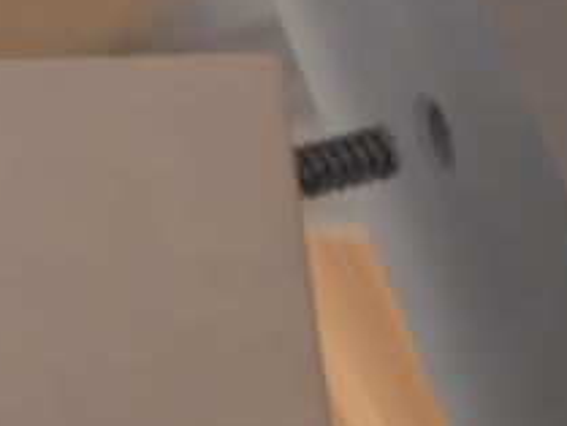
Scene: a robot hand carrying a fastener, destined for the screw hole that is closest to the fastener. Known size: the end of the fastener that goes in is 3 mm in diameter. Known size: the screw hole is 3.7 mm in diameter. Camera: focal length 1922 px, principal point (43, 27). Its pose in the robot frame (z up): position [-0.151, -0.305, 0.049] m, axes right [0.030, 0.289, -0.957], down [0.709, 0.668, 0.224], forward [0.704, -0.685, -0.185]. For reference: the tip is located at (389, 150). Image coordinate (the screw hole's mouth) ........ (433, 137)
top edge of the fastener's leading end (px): (381, 123)
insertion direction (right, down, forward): [0.96, -0.22, 0.18]
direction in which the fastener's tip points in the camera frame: [0.96, -0.22, 0.18]
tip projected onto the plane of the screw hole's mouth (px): (438, 138)
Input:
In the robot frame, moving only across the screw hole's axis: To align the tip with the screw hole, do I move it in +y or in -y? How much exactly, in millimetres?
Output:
0 mm
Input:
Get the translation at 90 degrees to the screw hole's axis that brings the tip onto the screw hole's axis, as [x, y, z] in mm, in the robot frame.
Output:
[0.4, -0.5, 0.0]
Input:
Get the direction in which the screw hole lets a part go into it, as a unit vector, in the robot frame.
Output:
[0.00, 0.00, -1.00]
